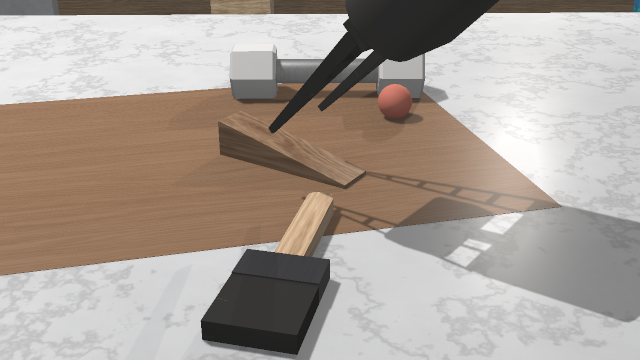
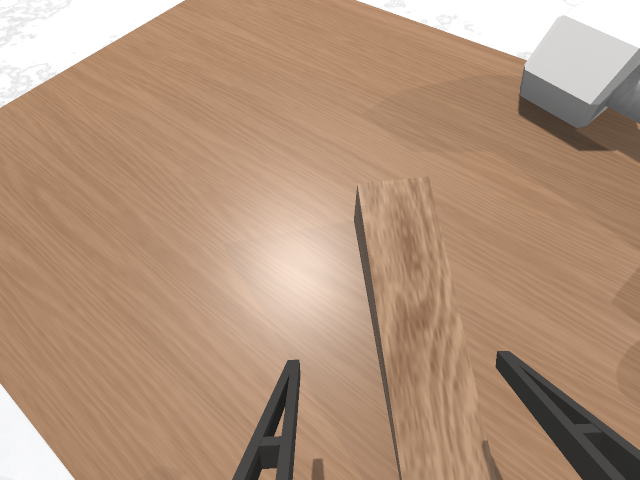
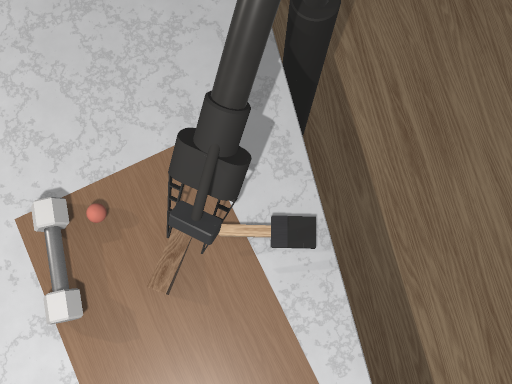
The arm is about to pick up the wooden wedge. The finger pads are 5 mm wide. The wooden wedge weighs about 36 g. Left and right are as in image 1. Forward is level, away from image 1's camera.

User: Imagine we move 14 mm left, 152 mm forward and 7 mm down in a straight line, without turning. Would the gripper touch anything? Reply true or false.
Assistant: false
